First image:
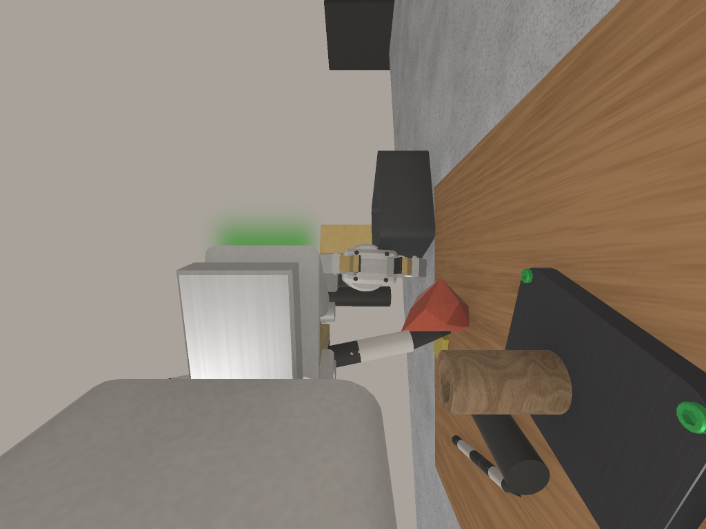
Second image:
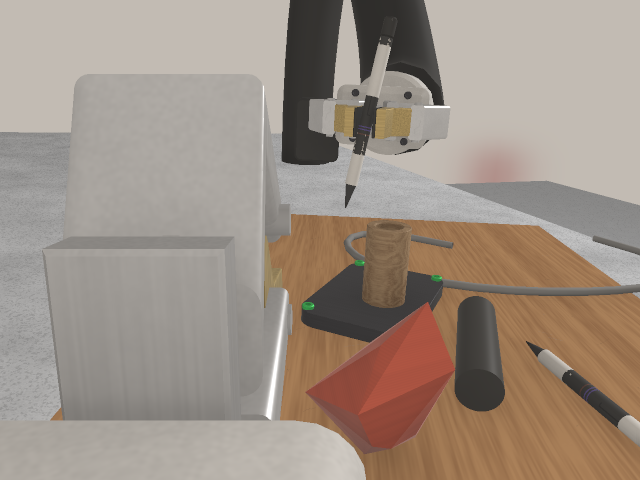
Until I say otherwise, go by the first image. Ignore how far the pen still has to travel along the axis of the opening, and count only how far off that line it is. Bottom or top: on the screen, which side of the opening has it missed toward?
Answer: top
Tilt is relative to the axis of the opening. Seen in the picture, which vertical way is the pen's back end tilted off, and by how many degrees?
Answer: Down, 11.4°
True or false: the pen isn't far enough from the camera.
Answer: True
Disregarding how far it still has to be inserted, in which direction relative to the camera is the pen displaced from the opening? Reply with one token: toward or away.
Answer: toward
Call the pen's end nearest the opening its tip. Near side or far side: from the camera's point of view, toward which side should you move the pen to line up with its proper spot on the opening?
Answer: Far side
